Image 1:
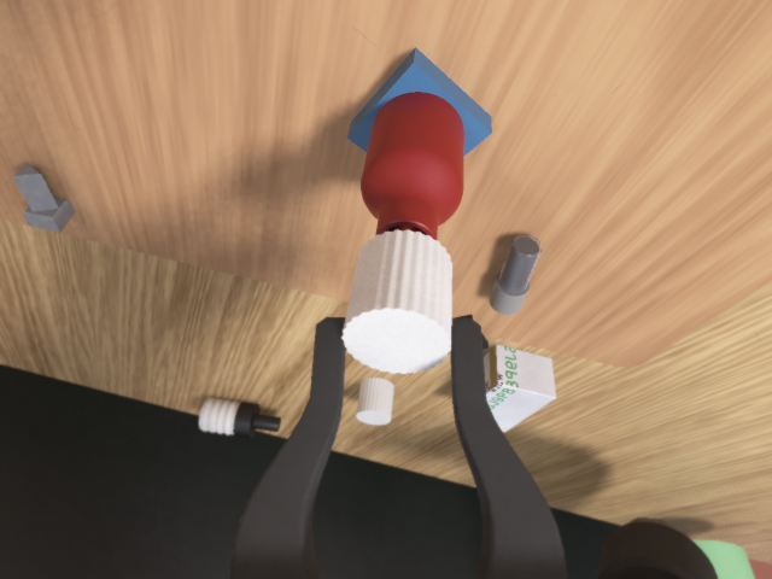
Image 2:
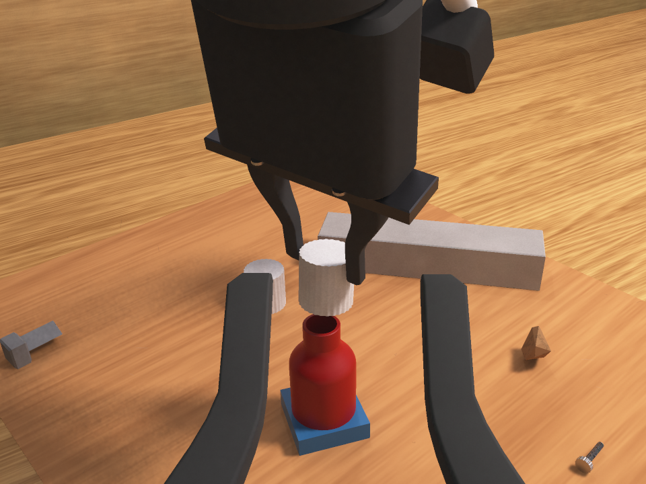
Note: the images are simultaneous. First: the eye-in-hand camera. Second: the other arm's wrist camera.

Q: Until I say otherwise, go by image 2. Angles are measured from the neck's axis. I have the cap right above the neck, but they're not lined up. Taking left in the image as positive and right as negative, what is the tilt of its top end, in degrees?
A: -3°
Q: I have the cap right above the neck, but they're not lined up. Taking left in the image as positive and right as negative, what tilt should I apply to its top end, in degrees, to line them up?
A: 3°
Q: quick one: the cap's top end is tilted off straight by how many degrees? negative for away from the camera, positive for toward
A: -4°
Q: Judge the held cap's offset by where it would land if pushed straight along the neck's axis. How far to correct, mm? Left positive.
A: 2.1 mm
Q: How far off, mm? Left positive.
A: -2.1 mm
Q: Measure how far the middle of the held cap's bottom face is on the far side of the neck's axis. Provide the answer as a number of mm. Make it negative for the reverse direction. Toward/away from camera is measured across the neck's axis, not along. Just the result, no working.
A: +2.2
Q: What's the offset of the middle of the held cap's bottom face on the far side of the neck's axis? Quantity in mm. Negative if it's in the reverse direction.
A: +2.2
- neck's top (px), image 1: [405, 243]
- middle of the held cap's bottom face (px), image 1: [404, 266]
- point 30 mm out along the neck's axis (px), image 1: [394, 340]
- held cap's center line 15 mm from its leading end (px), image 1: [399, 313]
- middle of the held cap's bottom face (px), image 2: [325, 300]
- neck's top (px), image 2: [321, 323]
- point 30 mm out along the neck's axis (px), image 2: [319, 265]
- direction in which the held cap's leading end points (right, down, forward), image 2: [-0.03, 0.88, 0.47]
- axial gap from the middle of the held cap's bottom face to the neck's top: 10.4 mm
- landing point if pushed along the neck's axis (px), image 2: [326, 320]
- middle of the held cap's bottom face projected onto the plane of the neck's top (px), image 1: [407, 235]
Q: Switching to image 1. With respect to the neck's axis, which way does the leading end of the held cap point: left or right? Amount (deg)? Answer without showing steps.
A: 0°
